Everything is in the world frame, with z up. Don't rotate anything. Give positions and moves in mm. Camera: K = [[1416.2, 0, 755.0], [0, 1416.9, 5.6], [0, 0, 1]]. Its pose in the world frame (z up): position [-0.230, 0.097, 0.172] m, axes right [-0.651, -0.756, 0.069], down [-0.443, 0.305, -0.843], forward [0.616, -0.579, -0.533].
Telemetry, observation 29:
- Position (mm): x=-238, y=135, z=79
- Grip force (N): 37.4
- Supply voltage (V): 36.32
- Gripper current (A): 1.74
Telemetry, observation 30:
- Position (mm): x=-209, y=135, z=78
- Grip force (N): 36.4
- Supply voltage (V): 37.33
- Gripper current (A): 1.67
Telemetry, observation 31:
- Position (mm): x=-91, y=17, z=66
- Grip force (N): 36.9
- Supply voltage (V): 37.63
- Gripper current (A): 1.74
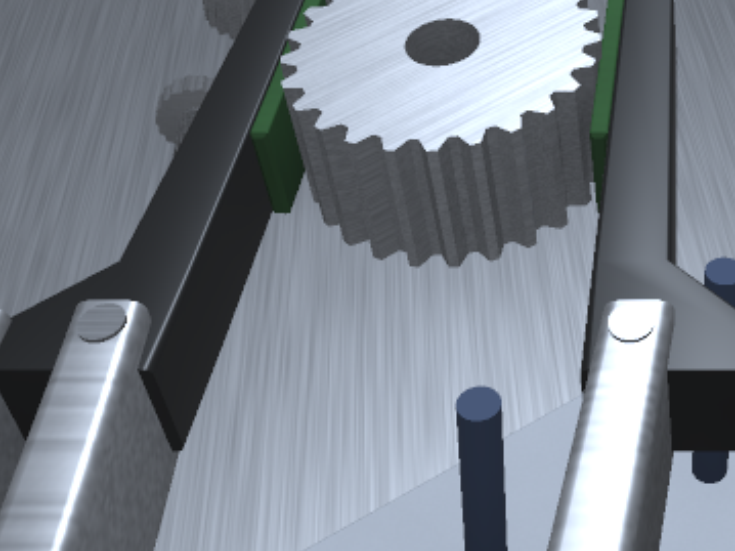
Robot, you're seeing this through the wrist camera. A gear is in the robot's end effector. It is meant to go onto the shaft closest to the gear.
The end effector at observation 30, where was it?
x=-209, y=135, z=78
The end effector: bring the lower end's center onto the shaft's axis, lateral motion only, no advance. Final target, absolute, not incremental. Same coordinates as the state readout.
x=-83, y=12, z=66
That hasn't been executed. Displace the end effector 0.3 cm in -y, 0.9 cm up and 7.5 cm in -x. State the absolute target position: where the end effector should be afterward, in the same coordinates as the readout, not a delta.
x=-166, y=14, z=75
